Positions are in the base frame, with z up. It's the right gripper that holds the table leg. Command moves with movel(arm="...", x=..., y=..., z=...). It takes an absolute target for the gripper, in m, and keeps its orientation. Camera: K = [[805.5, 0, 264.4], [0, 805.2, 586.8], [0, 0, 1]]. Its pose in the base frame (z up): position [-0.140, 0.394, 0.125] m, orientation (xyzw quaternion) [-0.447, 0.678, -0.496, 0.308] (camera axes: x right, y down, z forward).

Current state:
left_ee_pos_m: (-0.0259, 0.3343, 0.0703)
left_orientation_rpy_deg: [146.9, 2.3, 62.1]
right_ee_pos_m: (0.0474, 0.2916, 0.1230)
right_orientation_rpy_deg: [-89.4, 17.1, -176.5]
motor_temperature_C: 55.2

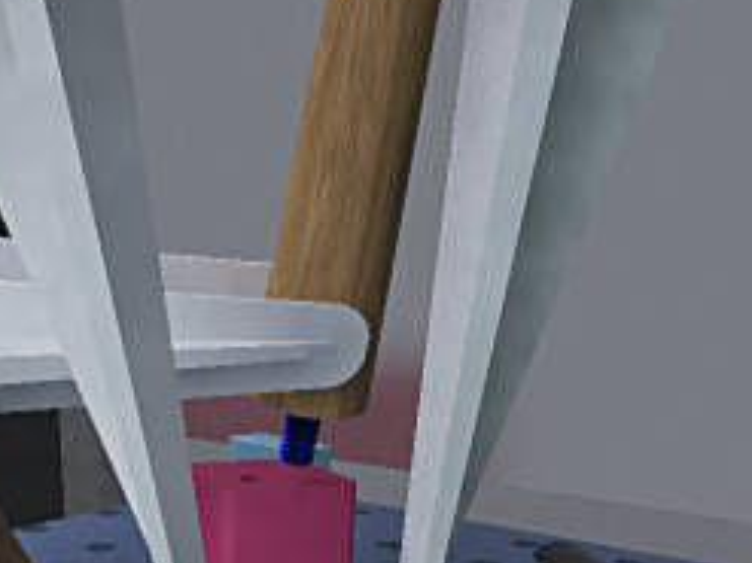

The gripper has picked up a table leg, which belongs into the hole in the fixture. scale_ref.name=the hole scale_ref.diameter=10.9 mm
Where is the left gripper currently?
(-0.0259, 0.3343, 0.0703)
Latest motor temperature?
55.2 C
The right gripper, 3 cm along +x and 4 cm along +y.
movel(arm="right", x=0.0774, y=0.3316, z=0.1230)
